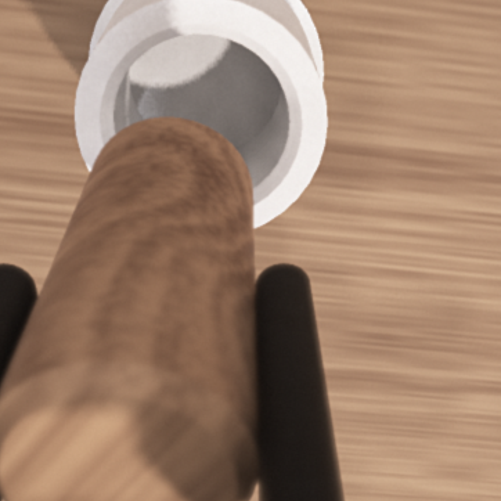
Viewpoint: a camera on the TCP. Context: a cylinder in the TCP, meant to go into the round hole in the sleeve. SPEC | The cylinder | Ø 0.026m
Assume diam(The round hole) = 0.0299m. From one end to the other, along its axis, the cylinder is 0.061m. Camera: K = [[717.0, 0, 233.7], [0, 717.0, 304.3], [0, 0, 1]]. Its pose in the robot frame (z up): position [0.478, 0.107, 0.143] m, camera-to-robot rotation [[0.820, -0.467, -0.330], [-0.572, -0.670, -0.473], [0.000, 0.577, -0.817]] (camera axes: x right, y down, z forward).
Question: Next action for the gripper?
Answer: Shift the cylinder 3 mm right and 7 mm towards the camera. Then guide it straight in.

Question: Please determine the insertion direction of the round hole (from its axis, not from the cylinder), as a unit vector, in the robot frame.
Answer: [0.00, 0.00, -1.00]

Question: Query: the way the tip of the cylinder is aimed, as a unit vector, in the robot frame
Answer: [0.01, -0.01, -1.00]

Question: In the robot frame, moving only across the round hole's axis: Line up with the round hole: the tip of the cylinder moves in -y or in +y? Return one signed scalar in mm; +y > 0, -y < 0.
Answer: 3

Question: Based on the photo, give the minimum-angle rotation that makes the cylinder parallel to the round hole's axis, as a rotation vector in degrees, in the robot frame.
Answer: [0, 1, 0]
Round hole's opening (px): (201, 129)
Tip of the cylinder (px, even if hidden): (172, 190)
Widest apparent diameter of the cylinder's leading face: 137 px
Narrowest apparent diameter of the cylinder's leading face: 122 px
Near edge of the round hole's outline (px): (213, 38)
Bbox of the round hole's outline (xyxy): [112, 37, 290, 208]
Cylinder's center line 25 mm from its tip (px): (157, 274)
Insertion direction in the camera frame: [0.00, -0.58, 0.82]
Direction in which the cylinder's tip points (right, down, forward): [0.01, -0.58, 0.82]
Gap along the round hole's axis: 10 mm
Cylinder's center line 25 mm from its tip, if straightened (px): (159, 274)
